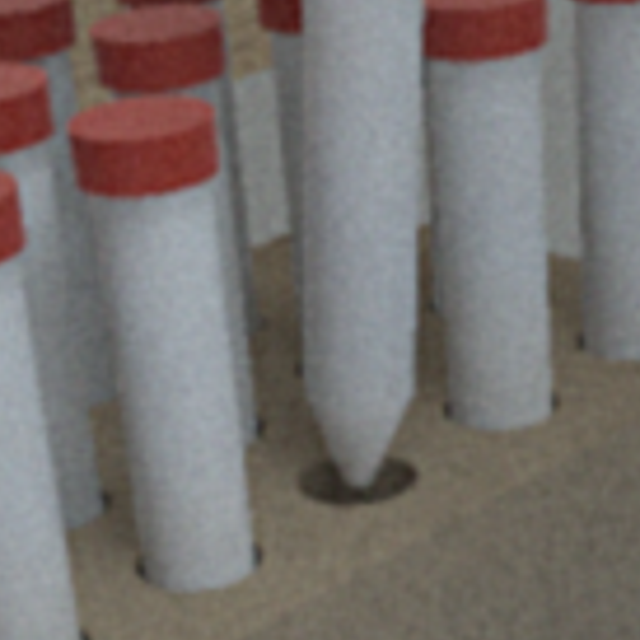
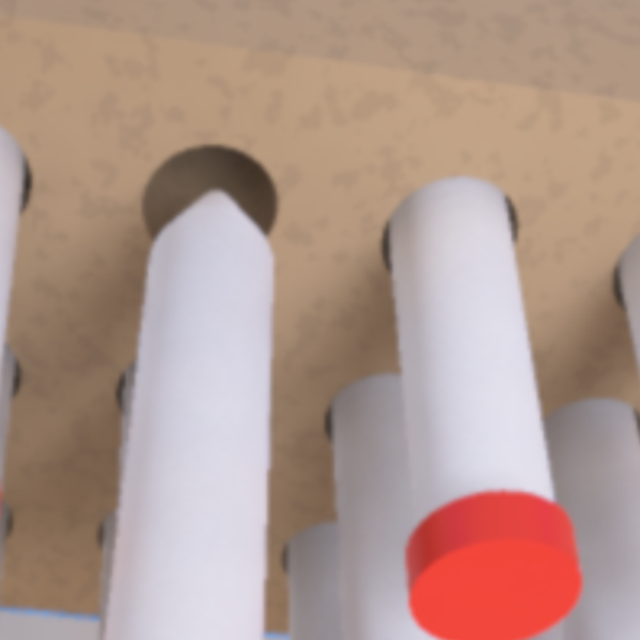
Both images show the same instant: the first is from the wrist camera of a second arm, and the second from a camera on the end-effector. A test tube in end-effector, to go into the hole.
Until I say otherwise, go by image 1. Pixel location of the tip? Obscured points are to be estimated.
[358, 480]
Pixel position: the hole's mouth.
[357, 480]
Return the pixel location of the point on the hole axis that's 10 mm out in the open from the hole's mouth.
[350, 404]
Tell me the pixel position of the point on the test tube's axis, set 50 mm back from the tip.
[361, 70]
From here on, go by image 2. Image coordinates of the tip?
[215, 205]
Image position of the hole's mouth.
[209, 208]
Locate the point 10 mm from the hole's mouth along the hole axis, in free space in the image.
[209, 267]
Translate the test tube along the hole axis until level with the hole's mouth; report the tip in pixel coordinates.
[215, 203]
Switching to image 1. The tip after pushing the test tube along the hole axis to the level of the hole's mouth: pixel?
[358, 483]
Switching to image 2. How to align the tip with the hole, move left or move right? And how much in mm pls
Left, 0.7 mm
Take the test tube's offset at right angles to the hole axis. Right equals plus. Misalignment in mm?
0.7 mm
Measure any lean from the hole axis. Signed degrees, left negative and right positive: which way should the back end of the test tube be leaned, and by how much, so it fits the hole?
+2°
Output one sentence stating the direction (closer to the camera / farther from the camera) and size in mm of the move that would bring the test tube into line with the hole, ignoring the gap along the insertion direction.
Move it 0.6 mm farther from the camera.
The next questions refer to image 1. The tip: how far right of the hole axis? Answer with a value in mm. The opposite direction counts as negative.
0.1
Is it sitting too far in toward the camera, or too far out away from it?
Too far in toward the camera
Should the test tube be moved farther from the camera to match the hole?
Yes
